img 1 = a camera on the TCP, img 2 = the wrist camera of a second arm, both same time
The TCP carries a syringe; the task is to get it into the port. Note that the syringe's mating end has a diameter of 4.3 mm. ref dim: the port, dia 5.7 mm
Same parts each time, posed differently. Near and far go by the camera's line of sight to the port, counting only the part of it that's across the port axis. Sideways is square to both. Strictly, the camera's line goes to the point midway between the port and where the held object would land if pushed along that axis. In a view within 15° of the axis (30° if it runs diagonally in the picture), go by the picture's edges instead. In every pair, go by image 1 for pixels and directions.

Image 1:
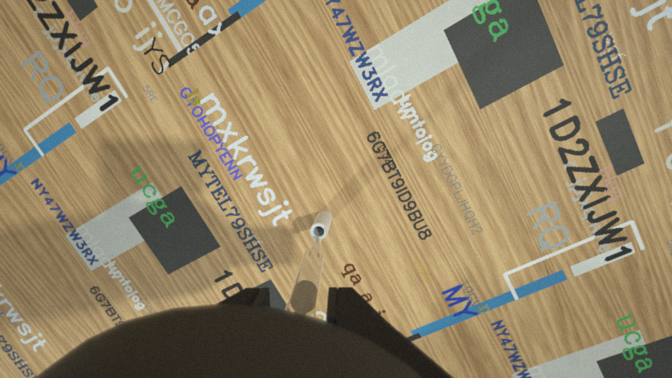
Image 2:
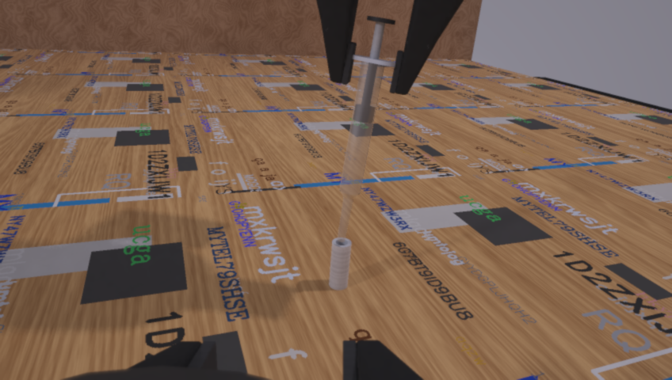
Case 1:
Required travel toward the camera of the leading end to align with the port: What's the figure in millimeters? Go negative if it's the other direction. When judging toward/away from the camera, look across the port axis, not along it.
3.4

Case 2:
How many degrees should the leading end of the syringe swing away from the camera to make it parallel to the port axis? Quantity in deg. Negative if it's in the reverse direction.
-6
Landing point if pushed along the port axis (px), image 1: (318, 238)
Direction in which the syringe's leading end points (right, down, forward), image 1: [0.01, -0.14, 0.99]

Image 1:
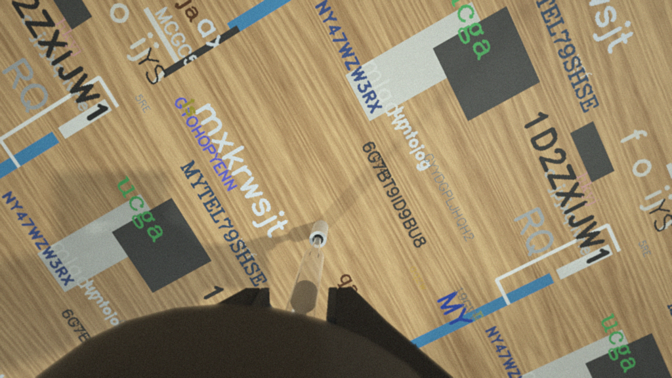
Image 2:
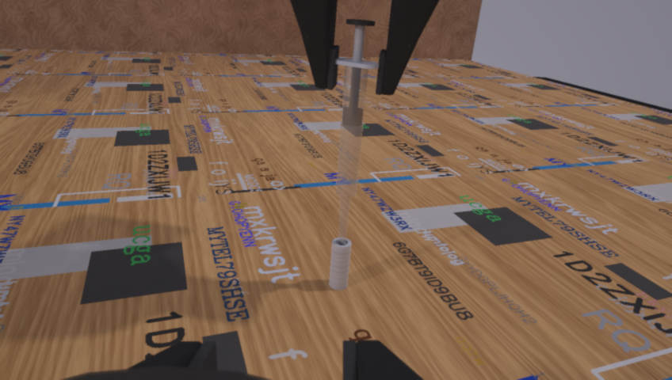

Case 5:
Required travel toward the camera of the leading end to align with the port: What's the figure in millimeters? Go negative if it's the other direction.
0.0

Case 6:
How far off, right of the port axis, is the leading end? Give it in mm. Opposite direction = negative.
0.0

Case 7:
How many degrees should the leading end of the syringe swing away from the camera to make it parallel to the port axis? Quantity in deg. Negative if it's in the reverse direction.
0
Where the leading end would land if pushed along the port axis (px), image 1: (317, 239)
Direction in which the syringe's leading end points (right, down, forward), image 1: [0.01, -0.14, 0.99]

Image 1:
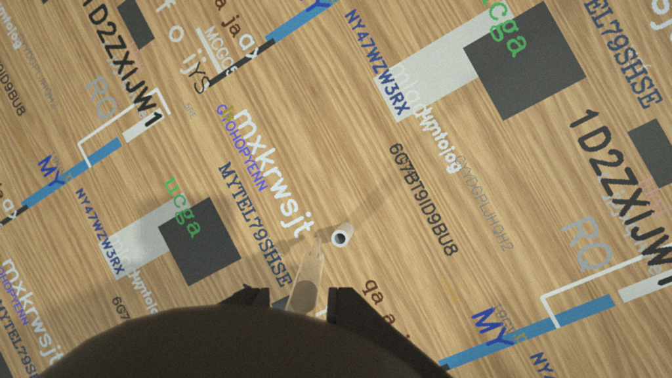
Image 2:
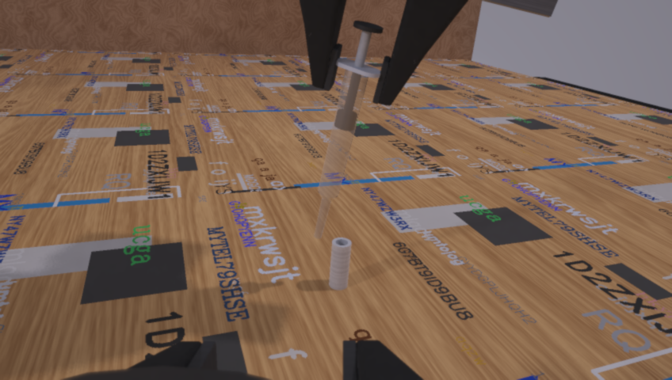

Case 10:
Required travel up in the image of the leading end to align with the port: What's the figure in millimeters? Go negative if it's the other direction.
0.9

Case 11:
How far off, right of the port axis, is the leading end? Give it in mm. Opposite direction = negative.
-11.2

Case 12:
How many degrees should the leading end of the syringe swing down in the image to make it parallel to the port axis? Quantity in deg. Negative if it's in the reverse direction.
5
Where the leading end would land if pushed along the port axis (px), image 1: (318, 239)
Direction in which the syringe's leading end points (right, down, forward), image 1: [0.01, -0.14, 0.99]

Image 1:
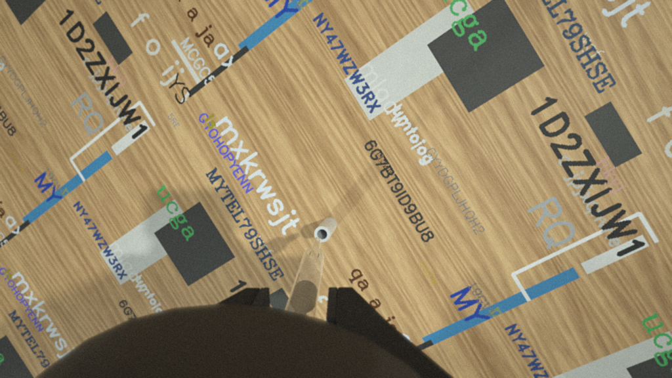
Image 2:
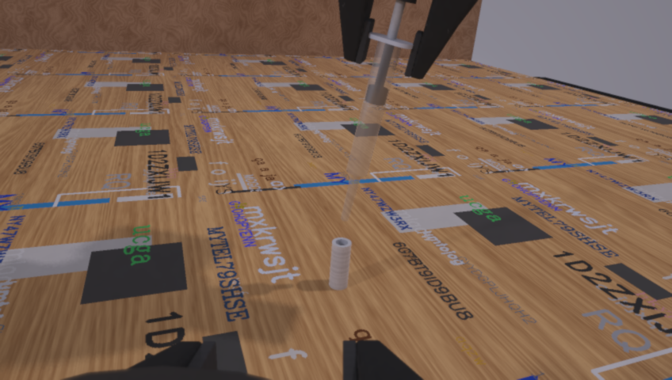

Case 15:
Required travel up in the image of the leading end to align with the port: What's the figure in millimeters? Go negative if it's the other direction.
-0.1

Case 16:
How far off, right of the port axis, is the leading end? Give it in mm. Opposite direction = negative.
0.3

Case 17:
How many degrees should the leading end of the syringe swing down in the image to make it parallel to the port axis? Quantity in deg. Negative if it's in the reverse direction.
1
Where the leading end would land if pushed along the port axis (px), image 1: (322, 234)
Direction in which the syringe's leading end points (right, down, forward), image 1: [0.01, -0.14, 0.99]
